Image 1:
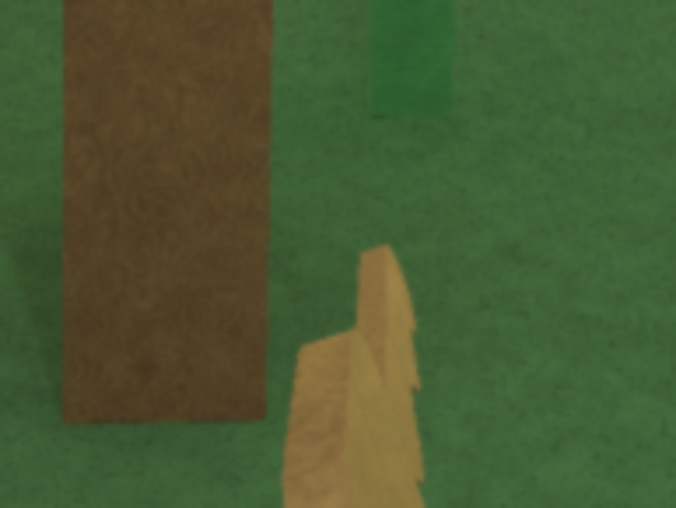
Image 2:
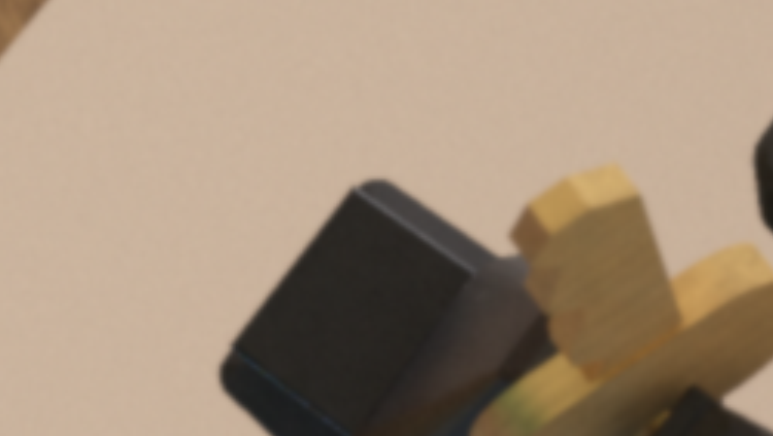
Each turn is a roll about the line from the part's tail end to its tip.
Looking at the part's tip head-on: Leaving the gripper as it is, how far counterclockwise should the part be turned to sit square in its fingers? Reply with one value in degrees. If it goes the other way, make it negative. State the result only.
+19

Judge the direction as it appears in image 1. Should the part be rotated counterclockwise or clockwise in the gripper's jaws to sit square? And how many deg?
clockwise, 19°

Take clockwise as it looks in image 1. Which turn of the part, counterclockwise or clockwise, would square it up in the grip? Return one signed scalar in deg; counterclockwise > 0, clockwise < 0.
-19

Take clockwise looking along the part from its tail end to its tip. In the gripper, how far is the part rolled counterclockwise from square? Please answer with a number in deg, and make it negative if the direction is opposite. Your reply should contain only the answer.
+19
